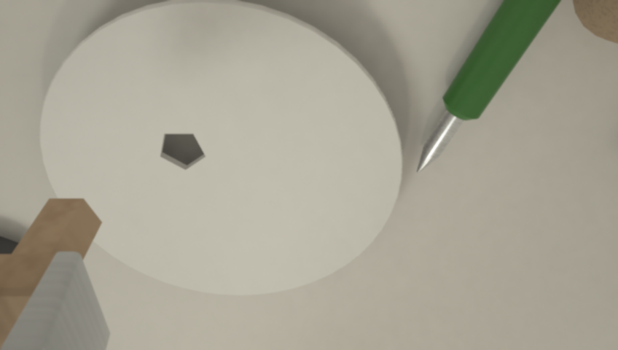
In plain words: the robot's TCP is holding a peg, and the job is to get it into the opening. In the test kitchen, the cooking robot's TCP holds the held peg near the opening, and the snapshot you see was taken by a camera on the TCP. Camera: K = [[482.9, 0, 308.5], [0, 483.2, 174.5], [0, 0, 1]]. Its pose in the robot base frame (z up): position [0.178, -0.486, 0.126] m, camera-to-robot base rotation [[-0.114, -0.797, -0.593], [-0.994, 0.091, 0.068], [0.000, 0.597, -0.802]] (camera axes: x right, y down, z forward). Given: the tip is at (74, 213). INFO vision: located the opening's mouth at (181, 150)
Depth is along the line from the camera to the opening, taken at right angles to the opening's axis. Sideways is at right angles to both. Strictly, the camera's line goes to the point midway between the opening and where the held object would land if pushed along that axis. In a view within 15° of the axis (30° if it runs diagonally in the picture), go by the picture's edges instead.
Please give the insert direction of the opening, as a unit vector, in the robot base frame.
[0.00, 0.00, -1.00]

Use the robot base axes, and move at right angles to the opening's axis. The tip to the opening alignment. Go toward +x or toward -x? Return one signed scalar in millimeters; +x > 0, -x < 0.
-8

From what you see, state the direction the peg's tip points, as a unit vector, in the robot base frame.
[0.00, 0.00, -1.00]

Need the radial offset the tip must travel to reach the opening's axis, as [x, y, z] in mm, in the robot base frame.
[-8.5, -14.2, 0.0]

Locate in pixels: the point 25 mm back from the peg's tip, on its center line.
(20, 306)

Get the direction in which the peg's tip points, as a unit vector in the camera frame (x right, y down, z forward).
[0.00, -0.60, 0.80]

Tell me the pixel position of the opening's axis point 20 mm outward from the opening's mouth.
(165, 194)

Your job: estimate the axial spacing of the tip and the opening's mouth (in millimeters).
35 mm

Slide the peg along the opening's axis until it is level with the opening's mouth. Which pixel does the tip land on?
(123, 130)

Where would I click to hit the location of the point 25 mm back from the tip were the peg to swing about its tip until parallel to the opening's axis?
(20, 306)
